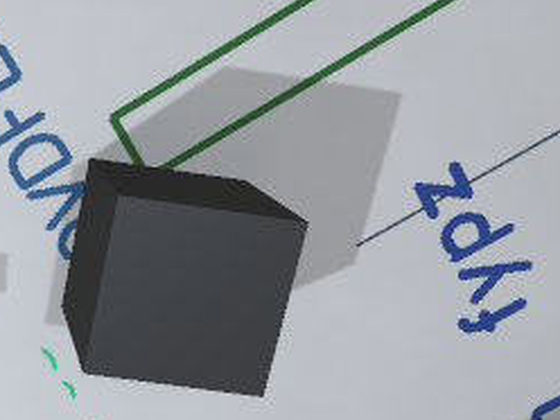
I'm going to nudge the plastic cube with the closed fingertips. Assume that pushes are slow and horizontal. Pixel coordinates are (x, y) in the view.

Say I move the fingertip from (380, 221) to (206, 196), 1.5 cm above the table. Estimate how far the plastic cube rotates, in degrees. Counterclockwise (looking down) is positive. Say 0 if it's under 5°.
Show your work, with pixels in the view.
In the view, it goes mostly left.
The center of mass is at (170, 269). Projected to the push's height, it's at (161, 258).
The push's line passes above the center of mass.
Pushing left, above the center of mass, turns it counterclockwise.
Answer: 34
